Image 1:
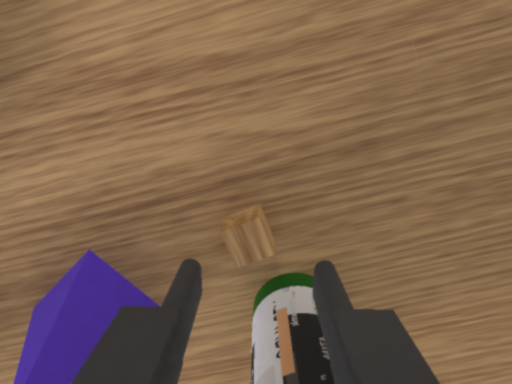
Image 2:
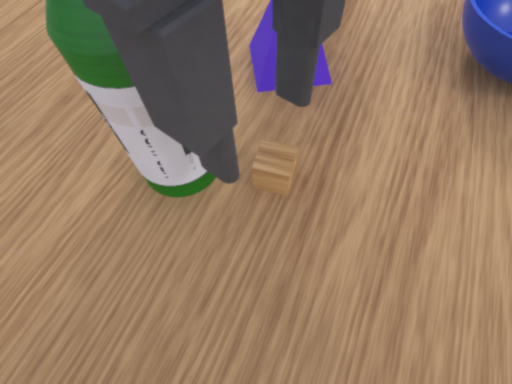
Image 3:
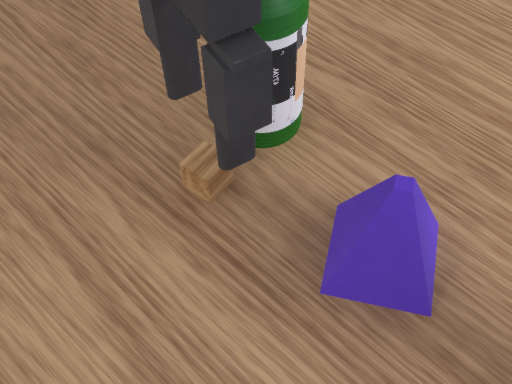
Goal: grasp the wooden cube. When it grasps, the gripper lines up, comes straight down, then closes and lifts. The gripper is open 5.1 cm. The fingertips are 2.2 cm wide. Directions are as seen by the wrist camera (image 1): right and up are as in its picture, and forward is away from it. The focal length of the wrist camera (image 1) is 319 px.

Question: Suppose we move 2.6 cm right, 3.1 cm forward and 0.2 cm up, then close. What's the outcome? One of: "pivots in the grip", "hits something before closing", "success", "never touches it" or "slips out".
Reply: hits something before closing

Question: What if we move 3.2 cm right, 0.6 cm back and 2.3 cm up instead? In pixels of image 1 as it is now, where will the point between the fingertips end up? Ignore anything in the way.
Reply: [330, 231]

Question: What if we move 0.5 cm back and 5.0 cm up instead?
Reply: [257, 170]

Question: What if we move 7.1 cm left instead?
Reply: [103, 279]

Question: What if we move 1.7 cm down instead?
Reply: [257, 317]

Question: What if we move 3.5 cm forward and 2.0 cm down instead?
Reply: [257, 298]
